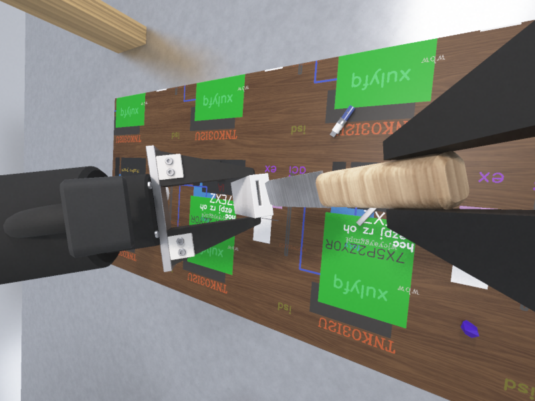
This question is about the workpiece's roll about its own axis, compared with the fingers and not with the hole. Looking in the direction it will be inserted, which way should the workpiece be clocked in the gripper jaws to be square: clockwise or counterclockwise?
Clockwise
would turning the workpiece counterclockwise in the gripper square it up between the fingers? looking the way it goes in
no
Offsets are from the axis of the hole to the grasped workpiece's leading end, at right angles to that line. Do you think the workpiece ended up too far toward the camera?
No
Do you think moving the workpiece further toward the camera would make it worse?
No
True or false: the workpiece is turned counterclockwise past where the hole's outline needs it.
True
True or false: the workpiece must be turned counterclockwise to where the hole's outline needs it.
False
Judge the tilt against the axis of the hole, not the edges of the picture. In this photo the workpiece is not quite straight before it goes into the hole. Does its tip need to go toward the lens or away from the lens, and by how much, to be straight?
Away from the lens, 6°
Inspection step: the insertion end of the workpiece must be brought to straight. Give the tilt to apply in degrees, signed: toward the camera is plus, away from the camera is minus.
-6°
